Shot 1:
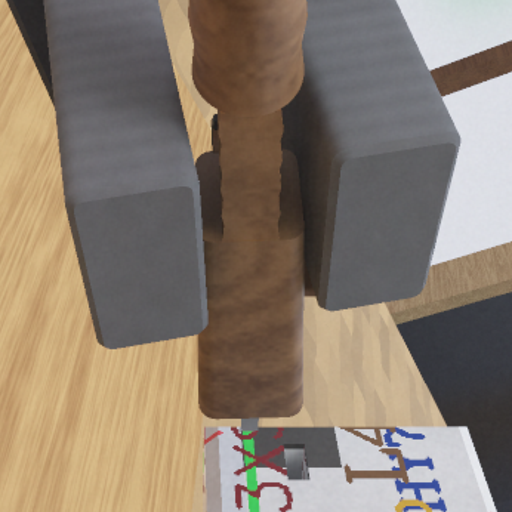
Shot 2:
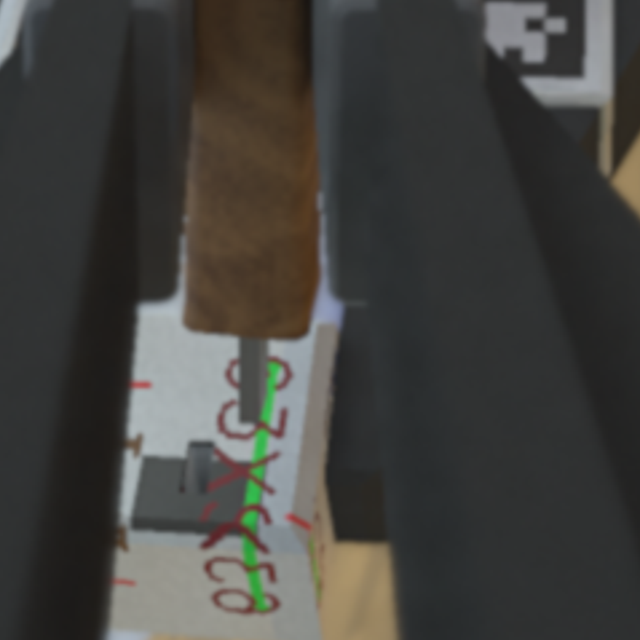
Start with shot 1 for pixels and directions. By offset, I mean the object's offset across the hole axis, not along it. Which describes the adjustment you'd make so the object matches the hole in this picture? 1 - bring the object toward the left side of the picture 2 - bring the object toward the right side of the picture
2
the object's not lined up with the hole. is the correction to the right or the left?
to the right
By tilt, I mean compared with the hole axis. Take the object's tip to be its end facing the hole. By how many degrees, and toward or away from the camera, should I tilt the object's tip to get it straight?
20.8 degrees, toward the camera.
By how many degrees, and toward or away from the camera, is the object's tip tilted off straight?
20.8 degrees, away from the camera.
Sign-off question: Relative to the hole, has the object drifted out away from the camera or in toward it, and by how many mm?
In toward the camera, 1.3 mm
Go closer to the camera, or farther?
Farther.
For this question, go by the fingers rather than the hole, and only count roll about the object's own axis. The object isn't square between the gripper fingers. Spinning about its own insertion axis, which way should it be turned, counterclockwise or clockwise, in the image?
counterclockwise
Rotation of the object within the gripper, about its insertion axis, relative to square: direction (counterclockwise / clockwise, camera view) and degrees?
clockwise, 9.1°
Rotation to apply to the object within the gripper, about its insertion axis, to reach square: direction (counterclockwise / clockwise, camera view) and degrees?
counterclockwise, 9.1°
